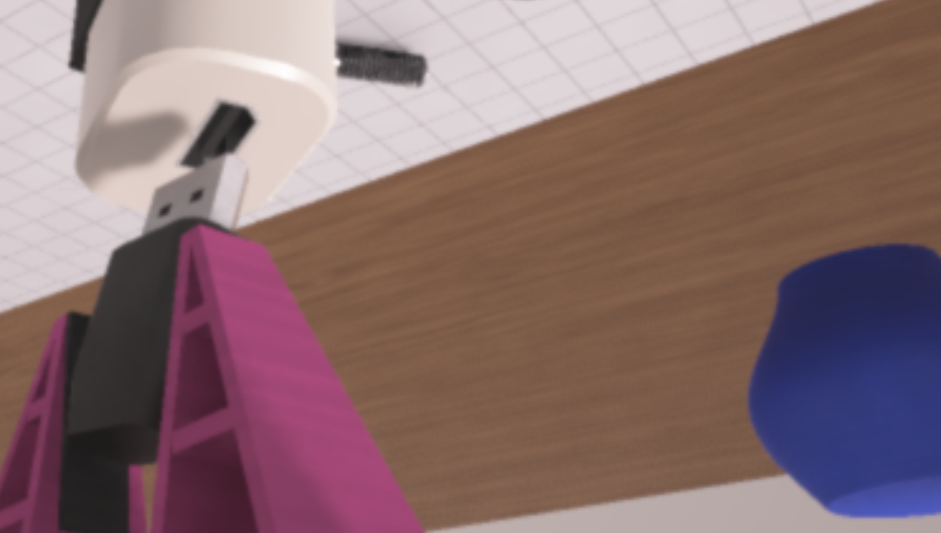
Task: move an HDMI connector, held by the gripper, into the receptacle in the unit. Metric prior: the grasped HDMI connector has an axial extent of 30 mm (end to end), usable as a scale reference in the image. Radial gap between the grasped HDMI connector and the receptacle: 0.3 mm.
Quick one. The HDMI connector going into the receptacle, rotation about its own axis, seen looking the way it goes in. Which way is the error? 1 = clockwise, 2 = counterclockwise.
1
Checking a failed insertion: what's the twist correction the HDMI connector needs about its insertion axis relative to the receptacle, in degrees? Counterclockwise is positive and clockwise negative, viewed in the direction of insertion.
17°
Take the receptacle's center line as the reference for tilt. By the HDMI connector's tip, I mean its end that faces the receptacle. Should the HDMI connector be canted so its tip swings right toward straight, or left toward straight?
Left
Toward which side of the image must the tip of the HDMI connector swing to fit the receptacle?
Left
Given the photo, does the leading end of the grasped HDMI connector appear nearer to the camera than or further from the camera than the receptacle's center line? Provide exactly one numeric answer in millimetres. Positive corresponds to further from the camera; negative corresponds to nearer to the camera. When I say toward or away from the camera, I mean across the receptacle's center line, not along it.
-2.2
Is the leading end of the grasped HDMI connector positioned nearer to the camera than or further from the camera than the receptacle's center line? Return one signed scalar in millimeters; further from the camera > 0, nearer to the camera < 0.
-2.2
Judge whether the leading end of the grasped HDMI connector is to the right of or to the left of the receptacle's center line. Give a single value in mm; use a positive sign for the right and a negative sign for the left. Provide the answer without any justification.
-1.3
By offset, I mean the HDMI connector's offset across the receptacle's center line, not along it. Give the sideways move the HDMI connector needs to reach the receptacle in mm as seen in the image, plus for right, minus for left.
+1.3 mm
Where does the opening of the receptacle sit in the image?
(219, 138)
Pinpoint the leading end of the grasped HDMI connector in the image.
(206, 179)
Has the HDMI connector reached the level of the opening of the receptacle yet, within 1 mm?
No
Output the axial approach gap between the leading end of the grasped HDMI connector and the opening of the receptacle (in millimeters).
6.6
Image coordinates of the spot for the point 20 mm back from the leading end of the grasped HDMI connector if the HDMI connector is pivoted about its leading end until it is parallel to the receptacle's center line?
(200, 352)
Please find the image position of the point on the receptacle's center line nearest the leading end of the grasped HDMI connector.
(218, 189)
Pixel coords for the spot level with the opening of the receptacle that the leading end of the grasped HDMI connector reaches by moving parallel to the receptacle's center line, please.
(208, 128)
